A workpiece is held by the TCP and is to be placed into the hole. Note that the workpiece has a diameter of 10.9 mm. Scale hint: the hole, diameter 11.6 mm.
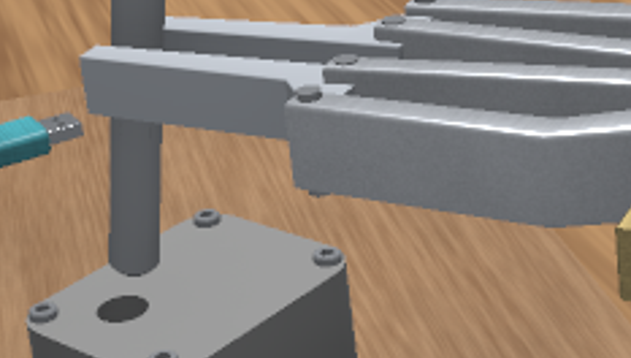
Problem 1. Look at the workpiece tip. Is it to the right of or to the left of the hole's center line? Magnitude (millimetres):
Right, 4 mm

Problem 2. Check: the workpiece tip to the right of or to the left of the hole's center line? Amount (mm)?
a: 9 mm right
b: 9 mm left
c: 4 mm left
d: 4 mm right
d

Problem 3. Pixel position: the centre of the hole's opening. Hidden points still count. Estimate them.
(122, 308)

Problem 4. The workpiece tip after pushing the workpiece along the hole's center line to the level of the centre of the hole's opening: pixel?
(139, 303)

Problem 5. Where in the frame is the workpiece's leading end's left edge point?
(115, 267)

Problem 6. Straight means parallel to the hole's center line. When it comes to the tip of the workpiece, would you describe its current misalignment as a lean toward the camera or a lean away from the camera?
Away

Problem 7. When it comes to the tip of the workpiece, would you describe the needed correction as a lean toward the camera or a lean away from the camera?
Toward

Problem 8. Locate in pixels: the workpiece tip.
(133, 266)

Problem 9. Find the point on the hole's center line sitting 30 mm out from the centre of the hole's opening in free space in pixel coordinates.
(101, 182)

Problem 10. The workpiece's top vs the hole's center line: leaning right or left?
Right

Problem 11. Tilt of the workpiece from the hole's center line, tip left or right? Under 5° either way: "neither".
Left

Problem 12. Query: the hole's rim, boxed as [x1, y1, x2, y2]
[96, 295, 148, 322]

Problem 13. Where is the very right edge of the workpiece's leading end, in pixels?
(152, 266)
